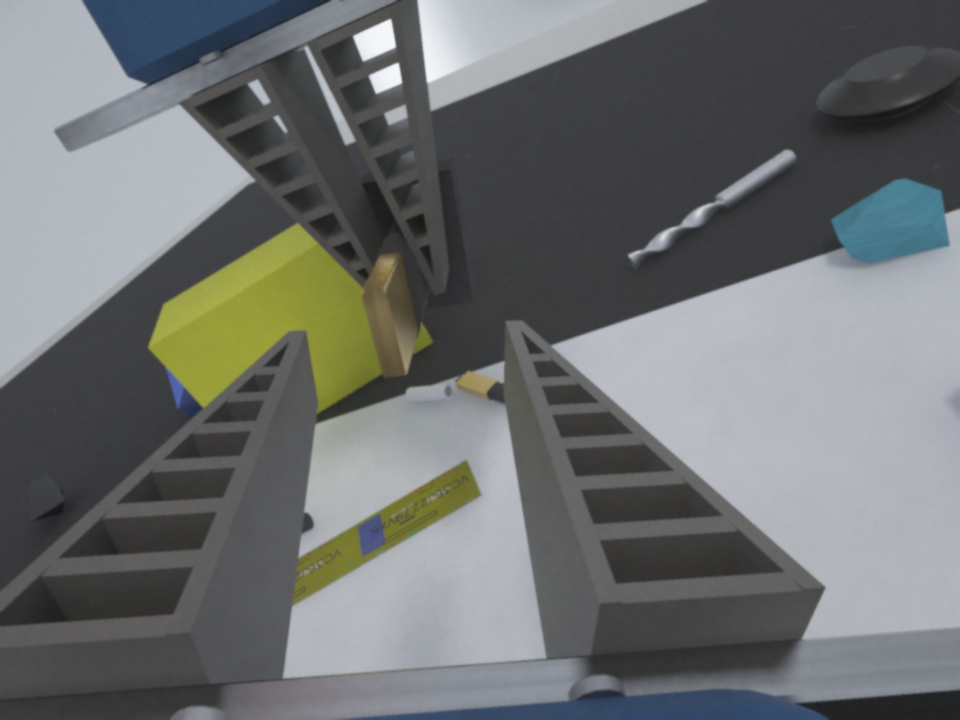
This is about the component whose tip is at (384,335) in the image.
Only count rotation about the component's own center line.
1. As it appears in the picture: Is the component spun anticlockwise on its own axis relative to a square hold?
no
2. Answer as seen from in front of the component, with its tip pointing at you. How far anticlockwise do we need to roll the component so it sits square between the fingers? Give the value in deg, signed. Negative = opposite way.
12
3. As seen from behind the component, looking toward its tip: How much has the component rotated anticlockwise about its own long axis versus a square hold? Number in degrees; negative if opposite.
12
